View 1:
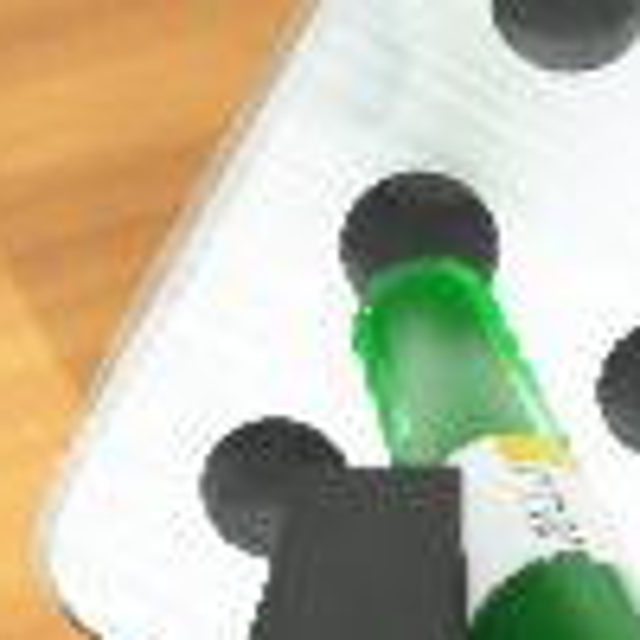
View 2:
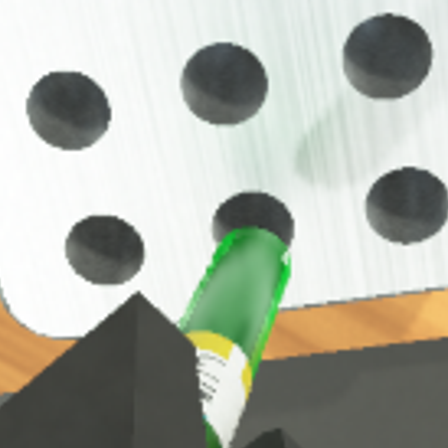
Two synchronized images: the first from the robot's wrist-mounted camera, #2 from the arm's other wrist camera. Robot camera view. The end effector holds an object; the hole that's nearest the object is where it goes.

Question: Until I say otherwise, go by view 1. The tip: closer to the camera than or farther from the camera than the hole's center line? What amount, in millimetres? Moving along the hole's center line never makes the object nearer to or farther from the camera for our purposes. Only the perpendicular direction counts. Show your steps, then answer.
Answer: View 1: tip at (425, 326), hole at (419, 249)
View 2: tip at (253, 261), hole at (252, 229)
Let g be the gap along the axis, d the offset away from view 1's camera, and s the offset to the right in view 1
s ≈ 0.7 mm
In view 1 it looks 4.2 mm out along the axis: 0.29 g + 0.96 d - 0.01 s = 4.2
In view 2 it looks 3.5 mm out along the axis: 0.45 g - 0.59 d - 0.68 s = 3.5
Solving: g = 10.4 mm, d = 1.2 mm
=> 1.2 mm farther
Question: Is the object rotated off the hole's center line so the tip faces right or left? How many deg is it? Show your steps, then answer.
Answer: Tip at (425, 326)
30 mm back along its center line: (511, 527)
If it were straight, that would be at (408, 530)
The difference has a component of 101.9 px right
At about 21.71 px/mm, that's 101.9 / 21.71 = 4.7 mm
Its tail end leans asin(4.7 / 30) = 9° that way, so its tip points left
=> 9° left
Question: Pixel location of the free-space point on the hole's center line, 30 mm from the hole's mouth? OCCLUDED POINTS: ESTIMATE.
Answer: (403, 425)
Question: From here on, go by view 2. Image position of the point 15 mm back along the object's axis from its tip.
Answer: (230, 315)
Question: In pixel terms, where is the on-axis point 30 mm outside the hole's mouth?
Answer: (236, 366)
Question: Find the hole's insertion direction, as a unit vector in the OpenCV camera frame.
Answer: [0.11, -0.53, 0.84]
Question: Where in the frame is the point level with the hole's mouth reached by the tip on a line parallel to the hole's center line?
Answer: (258, 219)
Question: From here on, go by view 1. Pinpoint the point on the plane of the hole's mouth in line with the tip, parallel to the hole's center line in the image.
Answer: (429, 271)
